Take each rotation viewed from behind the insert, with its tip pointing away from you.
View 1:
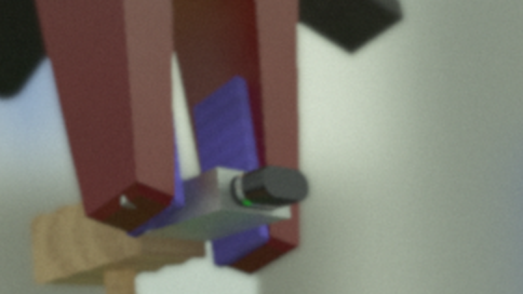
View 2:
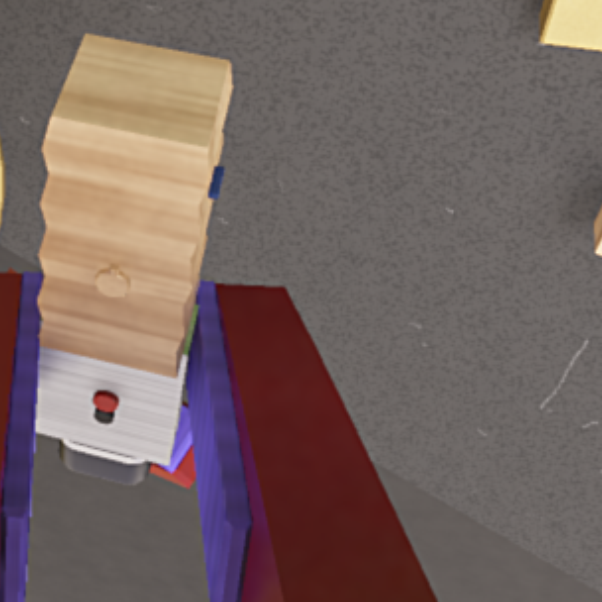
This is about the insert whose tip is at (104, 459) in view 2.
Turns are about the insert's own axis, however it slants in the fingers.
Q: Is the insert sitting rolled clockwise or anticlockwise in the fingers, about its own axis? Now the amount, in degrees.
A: 13 degrees clockwise
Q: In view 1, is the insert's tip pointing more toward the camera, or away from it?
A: toward
